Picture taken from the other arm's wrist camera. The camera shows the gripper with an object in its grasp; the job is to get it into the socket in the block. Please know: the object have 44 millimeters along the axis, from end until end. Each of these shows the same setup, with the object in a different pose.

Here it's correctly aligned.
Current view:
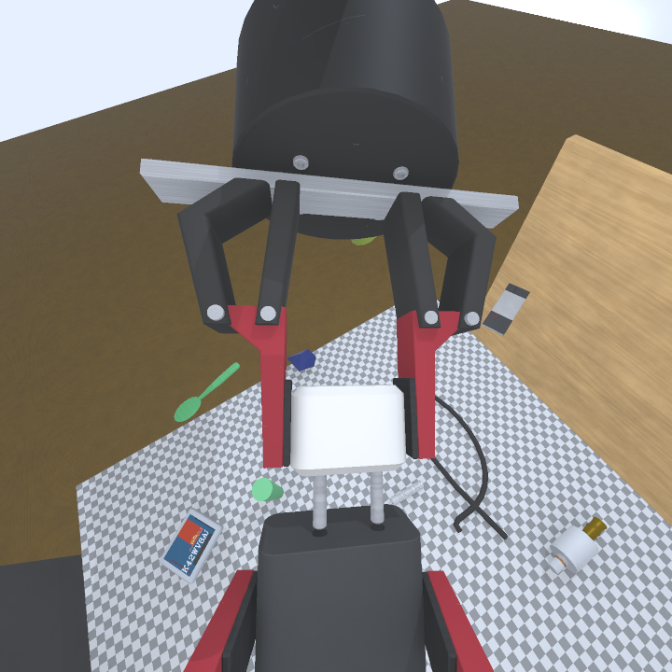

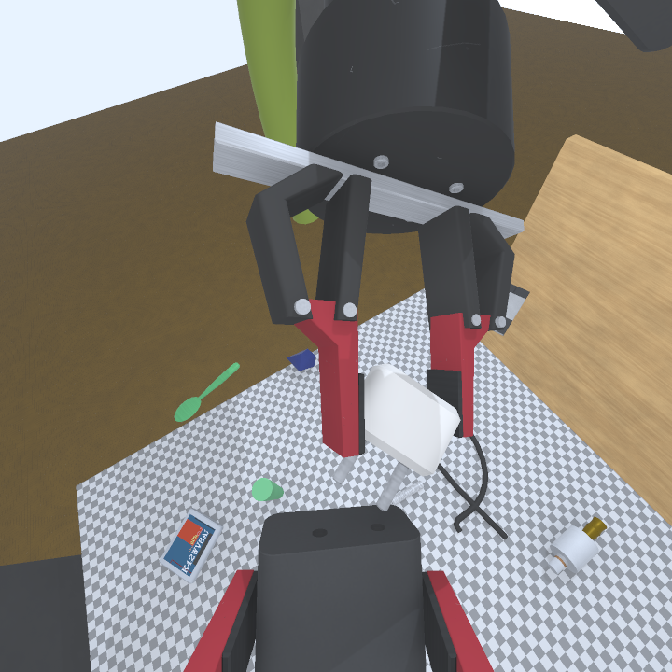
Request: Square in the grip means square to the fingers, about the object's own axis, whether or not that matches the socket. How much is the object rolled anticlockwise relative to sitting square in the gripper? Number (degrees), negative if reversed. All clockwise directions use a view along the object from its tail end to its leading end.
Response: -17
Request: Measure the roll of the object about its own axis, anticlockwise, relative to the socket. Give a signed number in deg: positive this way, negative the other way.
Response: 3
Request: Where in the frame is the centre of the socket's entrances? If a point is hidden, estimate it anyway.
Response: (349, 529)

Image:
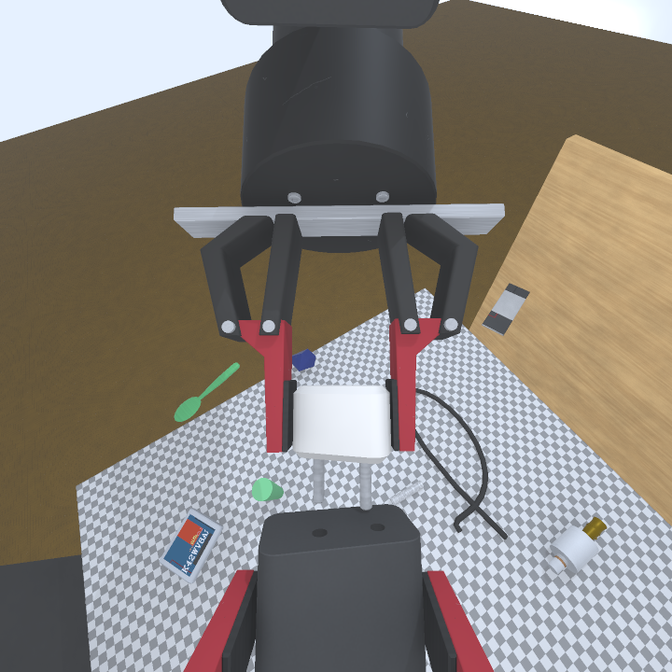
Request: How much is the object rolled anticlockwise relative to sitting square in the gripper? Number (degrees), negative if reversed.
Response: -19
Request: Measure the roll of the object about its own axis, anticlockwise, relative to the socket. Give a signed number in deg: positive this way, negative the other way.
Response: -28
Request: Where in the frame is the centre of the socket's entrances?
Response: (349, 529)

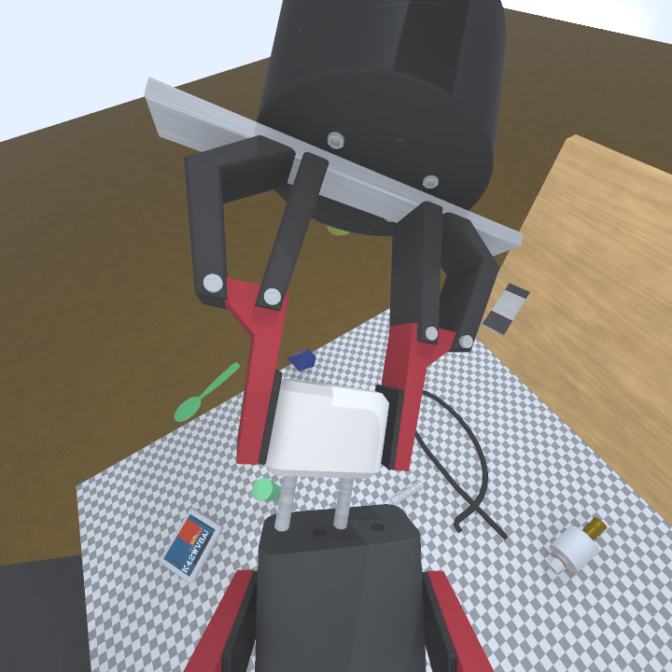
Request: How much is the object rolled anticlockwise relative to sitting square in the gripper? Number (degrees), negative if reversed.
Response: 0
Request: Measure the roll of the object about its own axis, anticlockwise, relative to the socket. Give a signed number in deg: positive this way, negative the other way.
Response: 11
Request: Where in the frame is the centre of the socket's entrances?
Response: (349, 529)

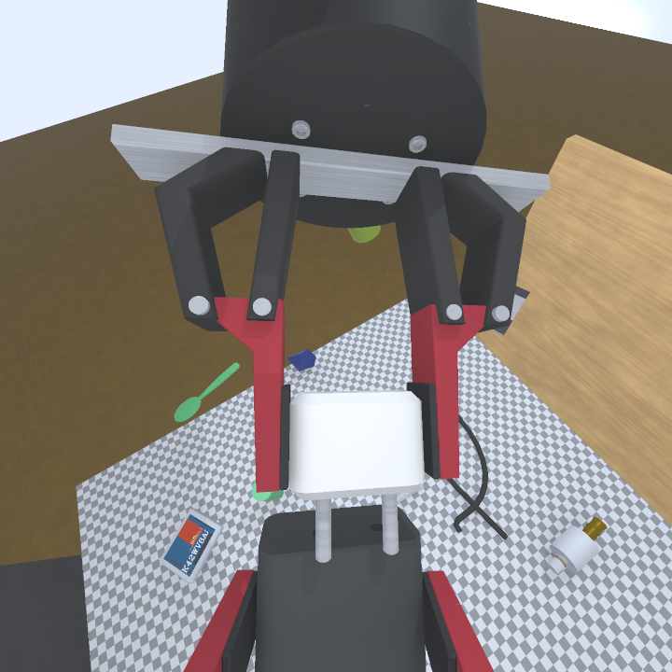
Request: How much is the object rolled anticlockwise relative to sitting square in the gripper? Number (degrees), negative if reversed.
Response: 0
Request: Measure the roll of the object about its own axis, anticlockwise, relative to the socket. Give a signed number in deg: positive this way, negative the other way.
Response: 0
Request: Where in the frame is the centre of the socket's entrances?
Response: (349, 529)

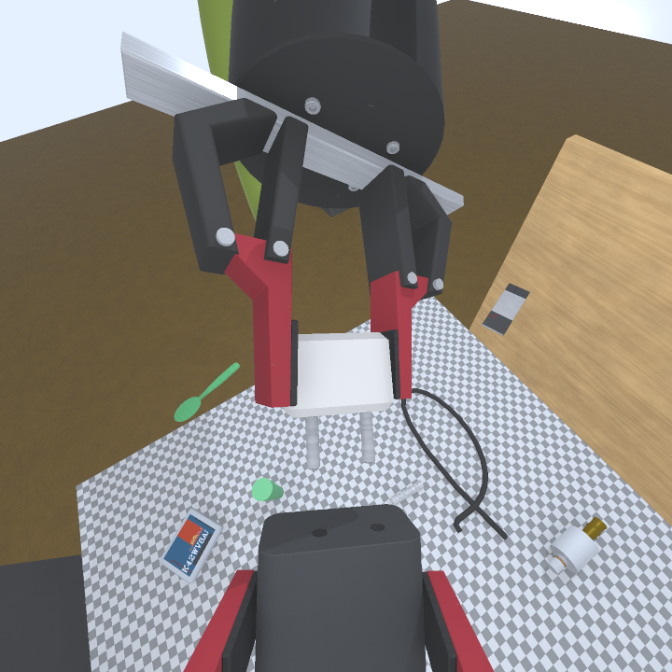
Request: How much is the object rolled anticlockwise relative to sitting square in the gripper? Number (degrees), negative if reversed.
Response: -21
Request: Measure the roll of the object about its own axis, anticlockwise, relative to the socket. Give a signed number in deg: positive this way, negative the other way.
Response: 1
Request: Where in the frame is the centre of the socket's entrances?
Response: (349, 529)

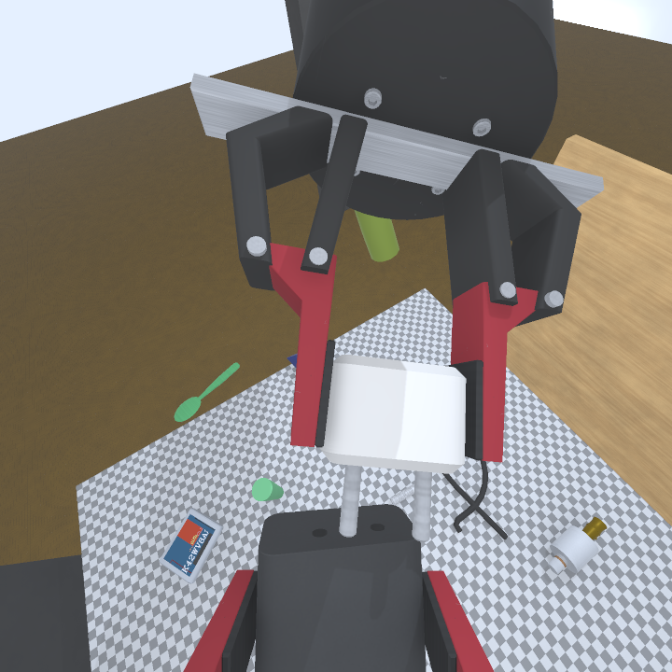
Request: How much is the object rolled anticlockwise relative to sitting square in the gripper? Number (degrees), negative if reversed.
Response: -4
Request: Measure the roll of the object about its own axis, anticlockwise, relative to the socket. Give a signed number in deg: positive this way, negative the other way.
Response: -3
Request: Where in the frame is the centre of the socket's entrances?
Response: (349, 529)

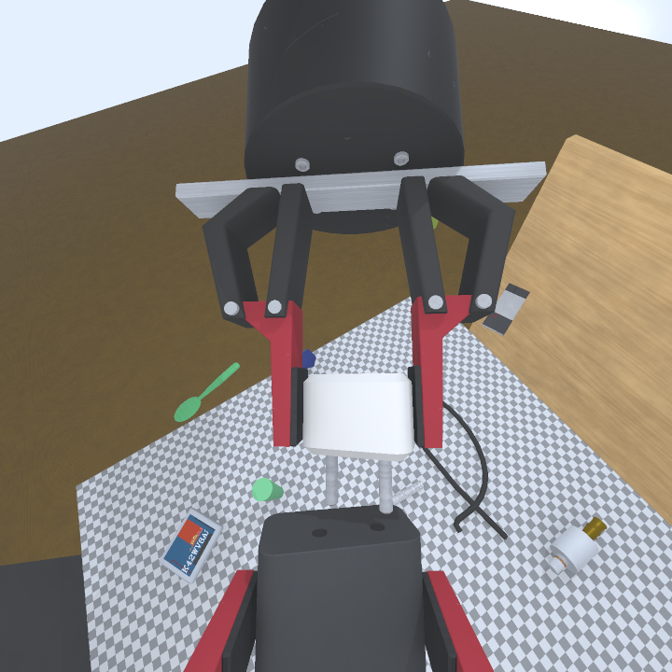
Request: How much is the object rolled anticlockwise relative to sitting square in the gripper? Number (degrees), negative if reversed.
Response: -15
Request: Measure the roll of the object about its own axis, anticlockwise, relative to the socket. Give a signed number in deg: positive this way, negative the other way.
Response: -29
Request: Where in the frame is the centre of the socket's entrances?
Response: (349, 529)
